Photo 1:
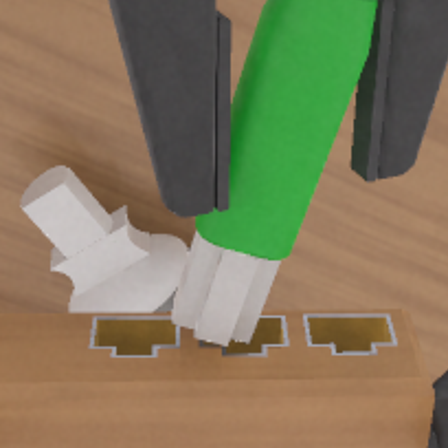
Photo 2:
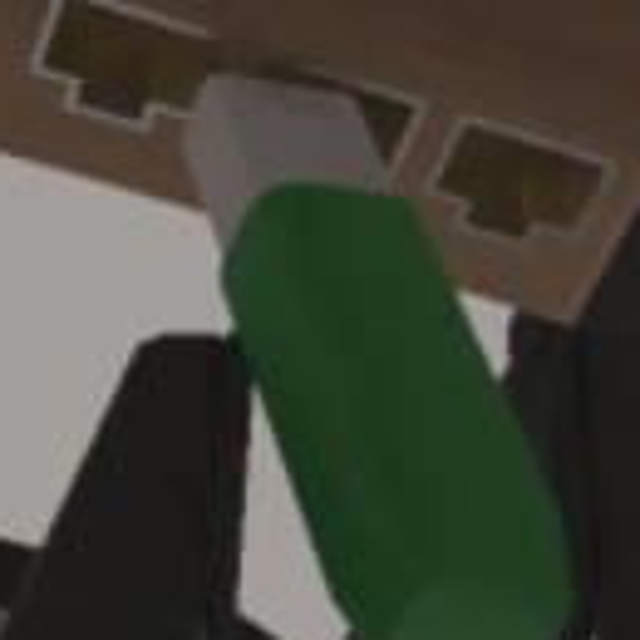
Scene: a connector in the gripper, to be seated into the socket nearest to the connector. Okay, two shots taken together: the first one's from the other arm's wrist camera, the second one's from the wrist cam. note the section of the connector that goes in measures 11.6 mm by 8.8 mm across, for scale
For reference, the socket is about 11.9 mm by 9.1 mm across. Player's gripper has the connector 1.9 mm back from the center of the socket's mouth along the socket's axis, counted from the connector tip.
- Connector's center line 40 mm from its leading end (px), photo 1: (301, 66)
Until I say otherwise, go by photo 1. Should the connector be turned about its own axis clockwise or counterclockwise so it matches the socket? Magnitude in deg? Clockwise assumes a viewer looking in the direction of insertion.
Counterclockwise, 2 degrees
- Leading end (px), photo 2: (266, 116)
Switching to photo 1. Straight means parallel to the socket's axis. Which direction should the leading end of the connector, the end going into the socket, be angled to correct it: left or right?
right
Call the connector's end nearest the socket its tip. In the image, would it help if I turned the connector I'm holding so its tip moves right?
Yes
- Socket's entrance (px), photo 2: (329, 117)
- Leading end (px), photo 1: (210, 322)
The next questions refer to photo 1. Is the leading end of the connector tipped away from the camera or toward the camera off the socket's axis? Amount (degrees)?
Toward, 3 degrees
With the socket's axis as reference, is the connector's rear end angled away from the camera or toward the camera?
Away
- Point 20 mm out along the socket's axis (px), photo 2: (322, 281)
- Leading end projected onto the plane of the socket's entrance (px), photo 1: (210, 333)
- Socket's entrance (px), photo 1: (242, 331)
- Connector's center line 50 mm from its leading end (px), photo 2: (472, 621)
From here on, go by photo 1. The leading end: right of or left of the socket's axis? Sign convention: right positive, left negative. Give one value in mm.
-4.8
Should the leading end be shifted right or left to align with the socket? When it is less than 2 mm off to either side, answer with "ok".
Right
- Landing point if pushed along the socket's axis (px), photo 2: (267, 102)
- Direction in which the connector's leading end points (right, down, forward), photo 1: [-0.30, 0.80, 0.51]
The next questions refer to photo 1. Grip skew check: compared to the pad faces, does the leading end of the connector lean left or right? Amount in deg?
Left, 17 degrees
